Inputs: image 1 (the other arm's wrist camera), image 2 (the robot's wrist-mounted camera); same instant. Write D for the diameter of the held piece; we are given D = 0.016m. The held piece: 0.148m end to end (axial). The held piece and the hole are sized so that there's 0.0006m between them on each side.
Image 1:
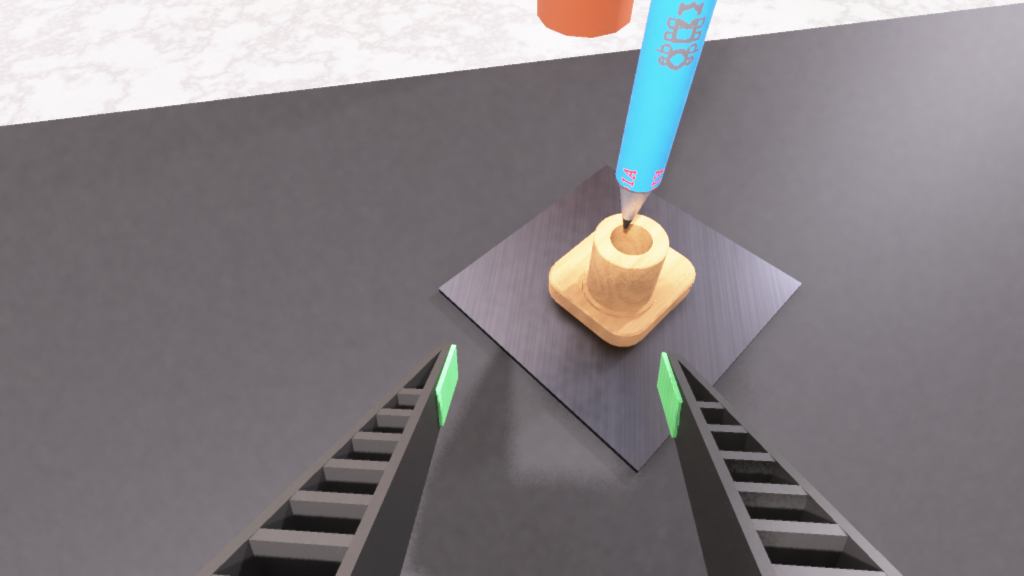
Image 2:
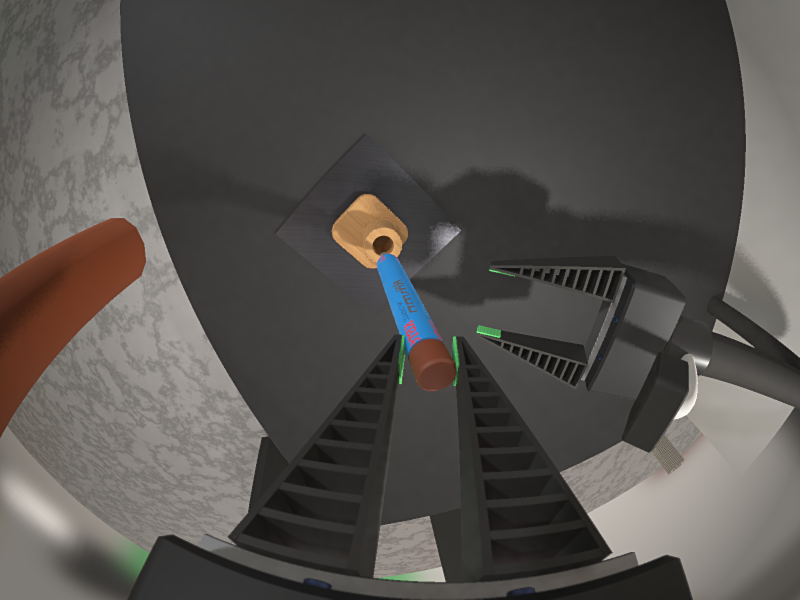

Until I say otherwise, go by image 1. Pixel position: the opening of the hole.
(631, 239)

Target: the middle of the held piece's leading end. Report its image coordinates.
(625, 227)

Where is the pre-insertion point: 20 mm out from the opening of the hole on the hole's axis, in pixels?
(640, 204)

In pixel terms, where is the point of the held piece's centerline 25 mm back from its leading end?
(636, 182)

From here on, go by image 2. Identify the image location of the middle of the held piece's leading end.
(382, 252)

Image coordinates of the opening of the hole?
(383, 246)

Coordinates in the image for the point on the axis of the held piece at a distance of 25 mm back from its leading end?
(387, 263)

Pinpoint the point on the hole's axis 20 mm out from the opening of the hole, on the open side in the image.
(385, 253)

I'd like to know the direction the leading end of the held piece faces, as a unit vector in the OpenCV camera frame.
[-0.19, -0.44, 0.88]

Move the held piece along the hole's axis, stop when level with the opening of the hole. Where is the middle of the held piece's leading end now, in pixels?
(381, 250)

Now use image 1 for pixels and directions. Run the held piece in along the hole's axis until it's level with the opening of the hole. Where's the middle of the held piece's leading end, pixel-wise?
(622, 237)

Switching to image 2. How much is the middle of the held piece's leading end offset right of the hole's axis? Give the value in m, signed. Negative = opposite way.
-0.0019

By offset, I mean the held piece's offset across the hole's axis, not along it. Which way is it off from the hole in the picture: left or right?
Left

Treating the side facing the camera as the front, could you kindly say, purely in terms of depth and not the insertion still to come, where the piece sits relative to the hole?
Behind it

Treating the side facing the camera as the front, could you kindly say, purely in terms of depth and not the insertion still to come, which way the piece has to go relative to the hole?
Toward the front

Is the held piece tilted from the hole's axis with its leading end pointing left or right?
left

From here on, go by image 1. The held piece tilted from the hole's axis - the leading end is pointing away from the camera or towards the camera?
away

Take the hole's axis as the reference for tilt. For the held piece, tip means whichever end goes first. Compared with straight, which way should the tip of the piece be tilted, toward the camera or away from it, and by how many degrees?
Toward the camera, 2°
